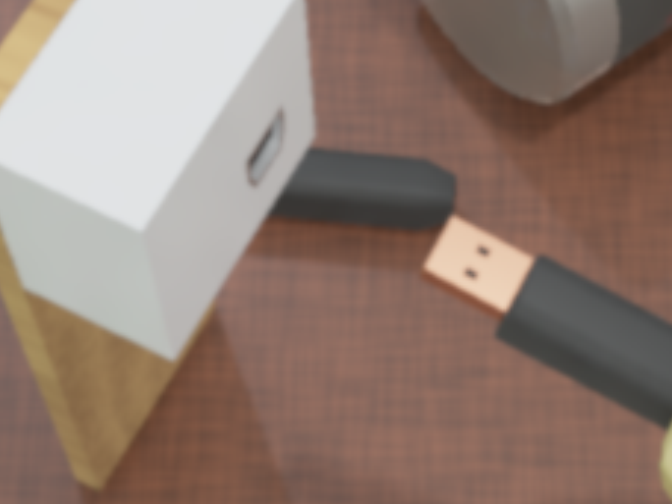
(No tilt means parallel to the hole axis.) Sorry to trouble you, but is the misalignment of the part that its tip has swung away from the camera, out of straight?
No

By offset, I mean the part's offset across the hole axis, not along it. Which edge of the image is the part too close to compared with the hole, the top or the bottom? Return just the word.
bottom

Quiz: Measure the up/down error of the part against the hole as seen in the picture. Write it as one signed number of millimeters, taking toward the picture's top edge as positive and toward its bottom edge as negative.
-2.8 mm

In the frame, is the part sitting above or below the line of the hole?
Below

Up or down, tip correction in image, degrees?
Down 4°

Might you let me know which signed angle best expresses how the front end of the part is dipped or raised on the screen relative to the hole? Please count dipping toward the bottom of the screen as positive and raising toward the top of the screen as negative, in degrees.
-4°
